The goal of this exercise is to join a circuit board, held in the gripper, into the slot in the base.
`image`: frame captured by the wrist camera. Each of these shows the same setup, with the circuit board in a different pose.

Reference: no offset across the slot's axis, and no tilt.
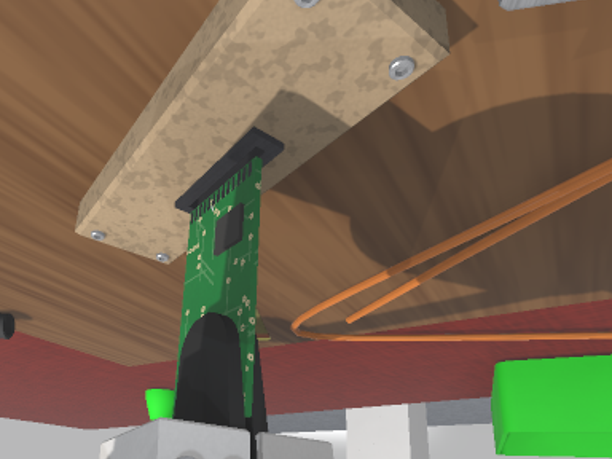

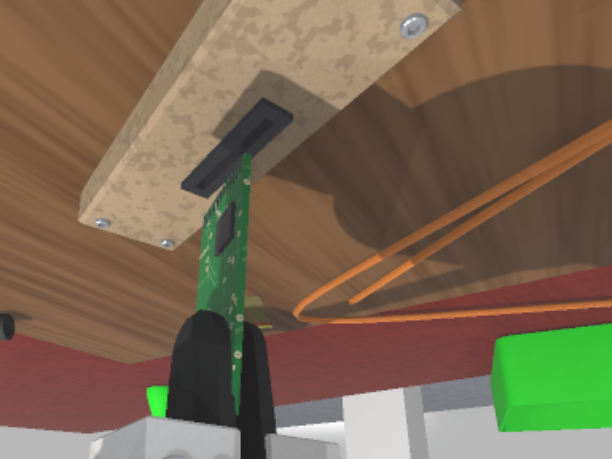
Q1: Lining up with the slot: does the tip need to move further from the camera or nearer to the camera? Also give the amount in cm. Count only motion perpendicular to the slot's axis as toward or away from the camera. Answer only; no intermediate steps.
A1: nearer, 0.3 cm

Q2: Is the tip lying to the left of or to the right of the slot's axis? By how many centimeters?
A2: left, 0.1 cm

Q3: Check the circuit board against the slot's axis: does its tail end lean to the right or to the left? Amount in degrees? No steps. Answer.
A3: left, 3 deg

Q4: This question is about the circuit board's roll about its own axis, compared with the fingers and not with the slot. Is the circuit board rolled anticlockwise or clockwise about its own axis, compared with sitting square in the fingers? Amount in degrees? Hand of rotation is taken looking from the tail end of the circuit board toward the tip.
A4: anticlockwise, 14 deg
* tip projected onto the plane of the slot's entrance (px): x=225, y=166

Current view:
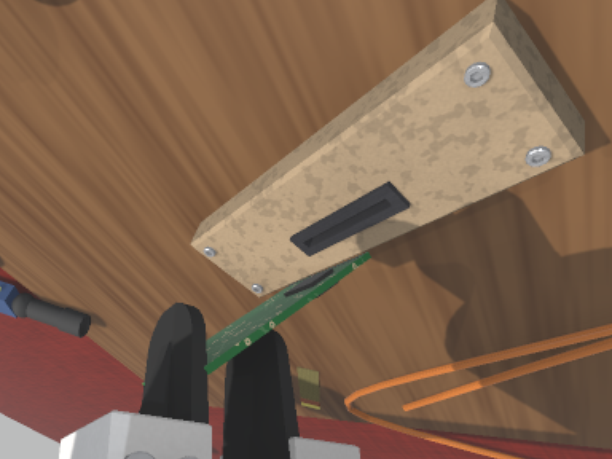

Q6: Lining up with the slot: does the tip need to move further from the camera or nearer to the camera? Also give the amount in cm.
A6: nearer, 0.4 cm

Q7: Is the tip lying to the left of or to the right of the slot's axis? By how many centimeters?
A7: 0.0 cm

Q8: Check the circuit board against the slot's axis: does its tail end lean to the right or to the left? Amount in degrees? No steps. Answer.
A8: left, 25 deg

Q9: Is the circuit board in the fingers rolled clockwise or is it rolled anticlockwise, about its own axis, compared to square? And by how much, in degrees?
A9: anticlockwise, 2 deg
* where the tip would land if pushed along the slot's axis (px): x=339, y=236

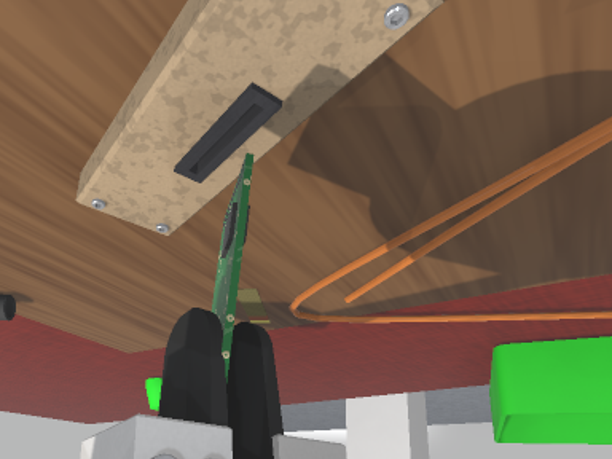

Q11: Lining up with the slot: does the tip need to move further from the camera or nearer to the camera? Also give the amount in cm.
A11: nearer, 0.2 cm

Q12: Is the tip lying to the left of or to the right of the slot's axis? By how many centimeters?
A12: right, 0.4 cm

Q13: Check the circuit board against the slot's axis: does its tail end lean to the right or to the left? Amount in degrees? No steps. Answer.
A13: left, 3 deg

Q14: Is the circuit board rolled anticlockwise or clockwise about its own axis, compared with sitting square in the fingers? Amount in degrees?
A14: anticlockwise, 24 deg
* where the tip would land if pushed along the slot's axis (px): x=239, y=149

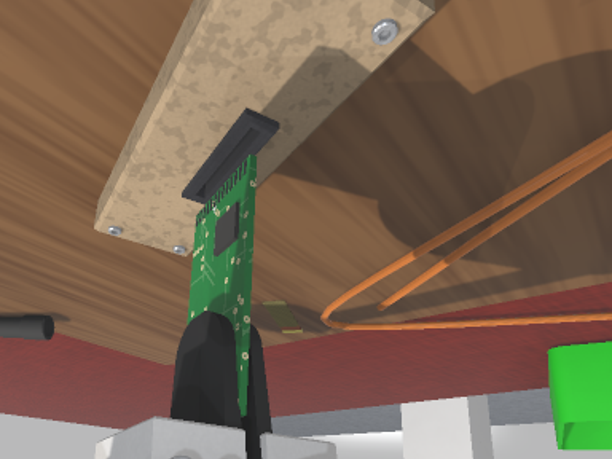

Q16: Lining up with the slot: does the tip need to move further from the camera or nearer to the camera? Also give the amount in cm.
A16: 0.0 cm

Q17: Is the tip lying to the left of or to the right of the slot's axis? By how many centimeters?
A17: 0.0 cm

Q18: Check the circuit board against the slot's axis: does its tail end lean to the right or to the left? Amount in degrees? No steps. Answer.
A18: 0 deg

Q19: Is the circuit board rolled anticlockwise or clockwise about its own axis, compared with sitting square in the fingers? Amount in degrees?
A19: anticlockwise, 6 deg
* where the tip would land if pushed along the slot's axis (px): x=225, y=166

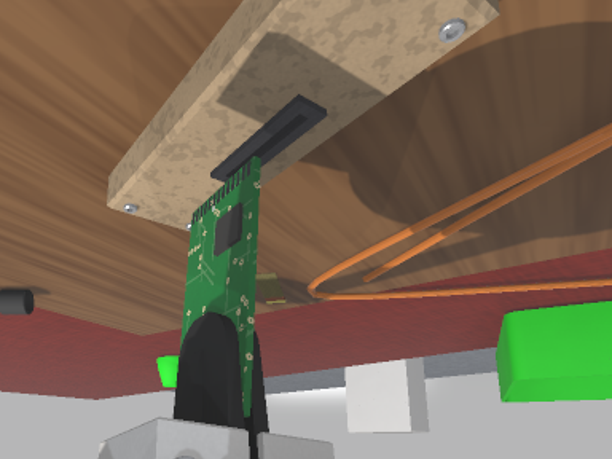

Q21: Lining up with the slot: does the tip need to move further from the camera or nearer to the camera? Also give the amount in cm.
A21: further, 0.1 cm

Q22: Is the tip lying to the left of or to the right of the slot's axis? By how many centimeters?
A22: left, 0.9 cm

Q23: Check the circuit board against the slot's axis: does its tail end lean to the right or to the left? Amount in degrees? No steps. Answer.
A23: left, 3 deg

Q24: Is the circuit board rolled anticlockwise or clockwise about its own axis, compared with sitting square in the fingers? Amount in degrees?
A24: anticlockwise, 2 deg
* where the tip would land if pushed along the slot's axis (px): x=223, y=149

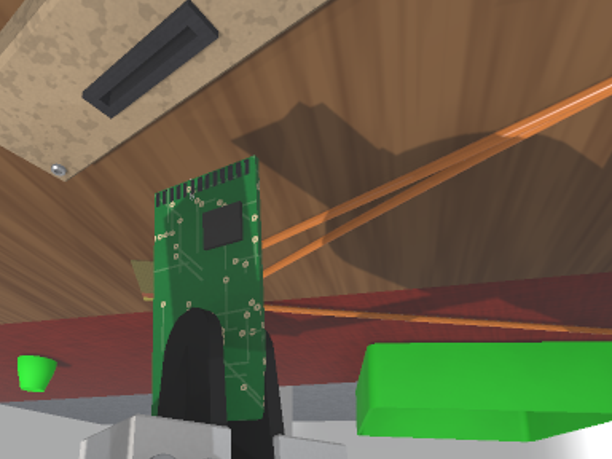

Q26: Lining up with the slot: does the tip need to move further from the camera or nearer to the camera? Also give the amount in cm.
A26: nearer, 1.1 cm

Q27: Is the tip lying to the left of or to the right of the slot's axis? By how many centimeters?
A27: right, 1.5 cm

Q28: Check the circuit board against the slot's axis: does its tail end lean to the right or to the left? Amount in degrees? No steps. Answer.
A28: right, 5 deg

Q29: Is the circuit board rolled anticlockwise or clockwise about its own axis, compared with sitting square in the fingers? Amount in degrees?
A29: clockwise, 24 deg
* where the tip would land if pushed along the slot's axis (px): x=208, y=123

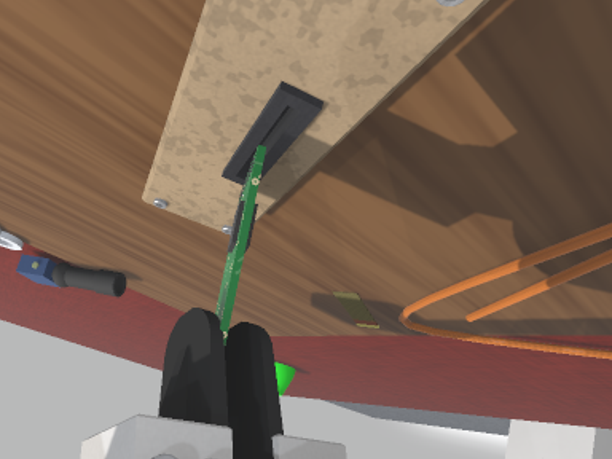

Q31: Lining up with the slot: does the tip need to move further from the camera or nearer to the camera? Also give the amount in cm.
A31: nearer, 0.7 cm

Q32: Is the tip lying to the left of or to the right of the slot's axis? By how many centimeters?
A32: left, 0.1 cm

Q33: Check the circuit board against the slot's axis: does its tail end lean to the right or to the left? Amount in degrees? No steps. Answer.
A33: right, 4 deg

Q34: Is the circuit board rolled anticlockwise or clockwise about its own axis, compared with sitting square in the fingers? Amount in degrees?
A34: anticlockwise, 27 deg
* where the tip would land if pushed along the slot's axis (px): x=254, y=164
